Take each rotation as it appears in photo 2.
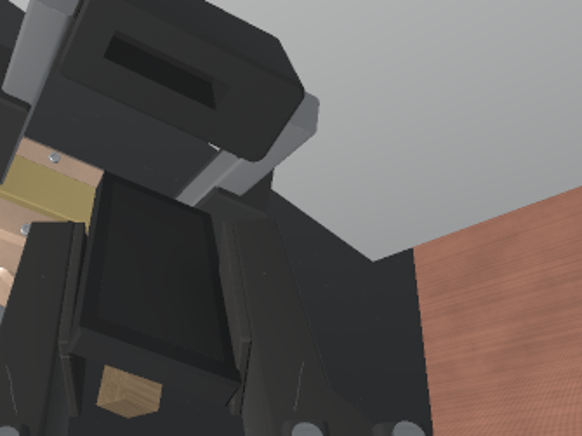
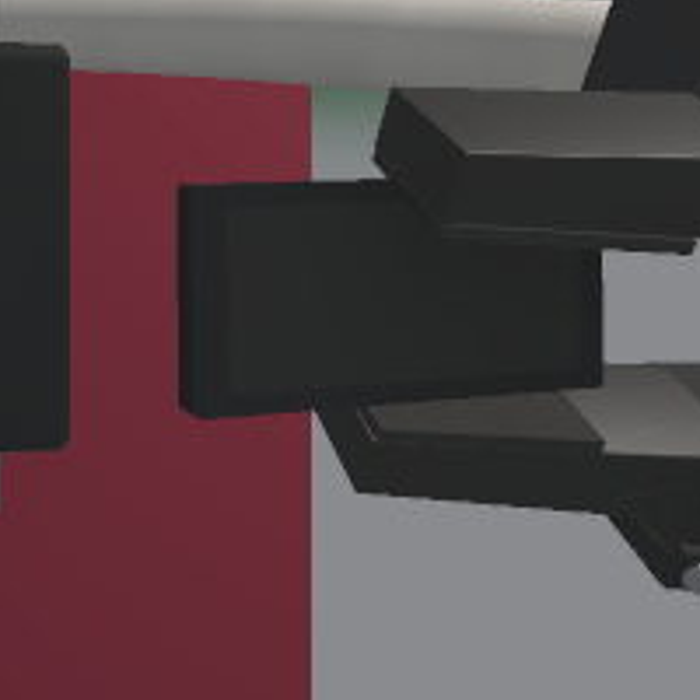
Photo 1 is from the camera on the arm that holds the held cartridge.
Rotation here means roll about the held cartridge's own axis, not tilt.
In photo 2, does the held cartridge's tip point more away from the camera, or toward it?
toward

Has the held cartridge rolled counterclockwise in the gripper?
yes
